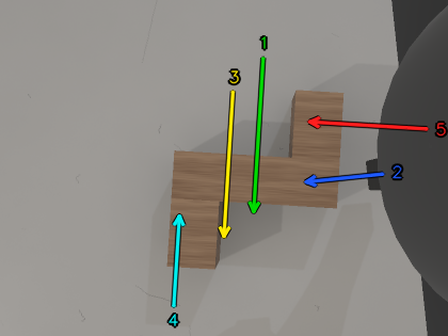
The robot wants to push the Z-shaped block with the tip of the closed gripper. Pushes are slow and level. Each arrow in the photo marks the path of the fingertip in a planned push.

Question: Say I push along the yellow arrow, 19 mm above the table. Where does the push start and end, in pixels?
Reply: From (232, 91) to (224, 236)

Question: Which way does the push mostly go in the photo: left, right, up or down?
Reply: down

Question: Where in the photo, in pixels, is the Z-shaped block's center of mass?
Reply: (255, 179)

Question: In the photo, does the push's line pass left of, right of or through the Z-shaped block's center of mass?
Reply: Left of it

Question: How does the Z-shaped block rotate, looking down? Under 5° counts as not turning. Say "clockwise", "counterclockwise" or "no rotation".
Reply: counterclockwise
